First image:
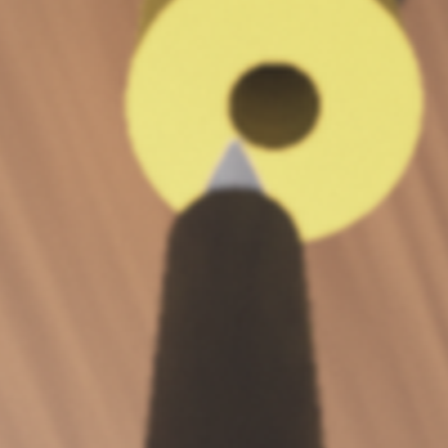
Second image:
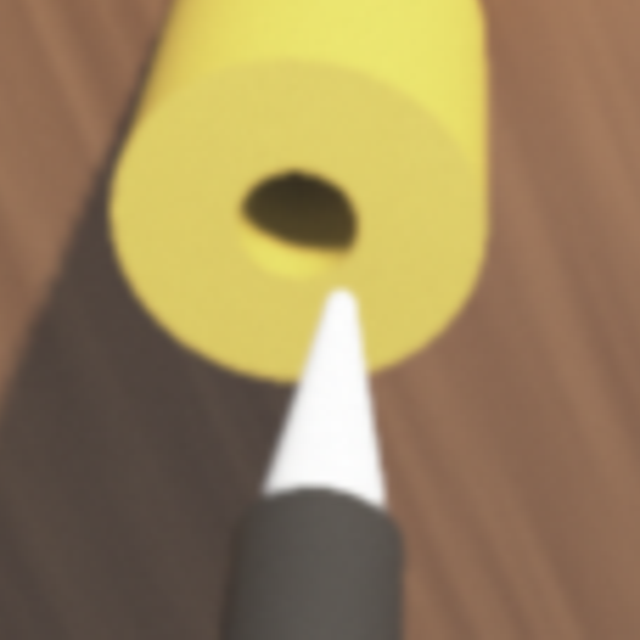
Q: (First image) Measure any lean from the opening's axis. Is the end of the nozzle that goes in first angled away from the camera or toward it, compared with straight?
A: away
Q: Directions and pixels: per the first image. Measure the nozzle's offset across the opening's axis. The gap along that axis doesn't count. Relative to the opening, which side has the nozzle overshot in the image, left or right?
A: Left
